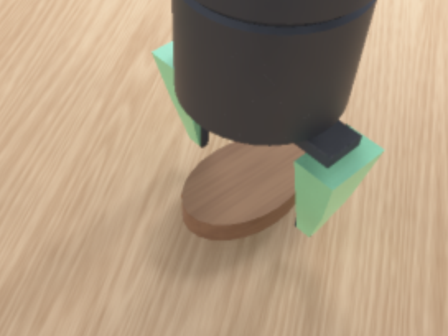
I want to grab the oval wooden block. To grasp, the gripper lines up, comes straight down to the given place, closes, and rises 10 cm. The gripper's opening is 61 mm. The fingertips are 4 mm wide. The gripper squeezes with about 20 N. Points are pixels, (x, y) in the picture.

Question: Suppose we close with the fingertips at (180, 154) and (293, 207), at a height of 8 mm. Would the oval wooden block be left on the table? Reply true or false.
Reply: false
